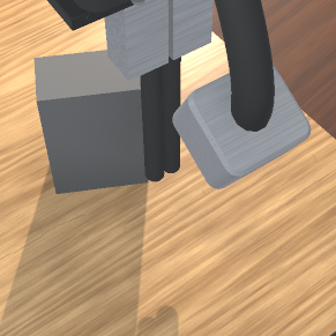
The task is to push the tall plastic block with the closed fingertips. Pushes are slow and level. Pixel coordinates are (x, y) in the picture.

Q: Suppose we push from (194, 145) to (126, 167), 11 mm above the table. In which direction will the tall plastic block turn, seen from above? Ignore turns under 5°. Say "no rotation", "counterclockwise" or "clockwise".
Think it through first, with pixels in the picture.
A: In the picture, it goes mostly left.
The center of mass is at (94, 123). Projected to the push's height, it's at (98, 155).
The push's line passes below the center of mass.
Pushing left, below the center of mass, turns it clockwise.
Answer: clockwise
